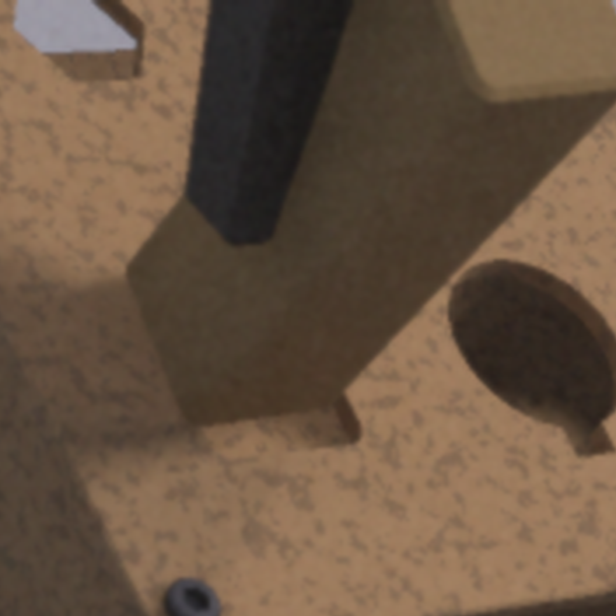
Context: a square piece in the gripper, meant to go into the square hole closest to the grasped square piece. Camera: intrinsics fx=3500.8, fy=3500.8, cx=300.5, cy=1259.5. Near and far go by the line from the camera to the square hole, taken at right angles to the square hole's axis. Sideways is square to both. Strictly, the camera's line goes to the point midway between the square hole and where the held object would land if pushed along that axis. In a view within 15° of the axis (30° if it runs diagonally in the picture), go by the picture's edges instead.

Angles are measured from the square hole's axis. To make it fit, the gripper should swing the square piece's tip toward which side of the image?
Right
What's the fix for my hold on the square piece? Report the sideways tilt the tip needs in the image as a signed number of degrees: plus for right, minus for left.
5°
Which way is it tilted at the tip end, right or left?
left
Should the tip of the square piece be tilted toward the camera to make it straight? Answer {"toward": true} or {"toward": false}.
{"toward": true}
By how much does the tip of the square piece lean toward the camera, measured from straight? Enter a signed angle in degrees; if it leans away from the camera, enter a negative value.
-8°
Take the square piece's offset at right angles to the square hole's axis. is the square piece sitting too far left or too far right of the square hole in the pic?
too far left
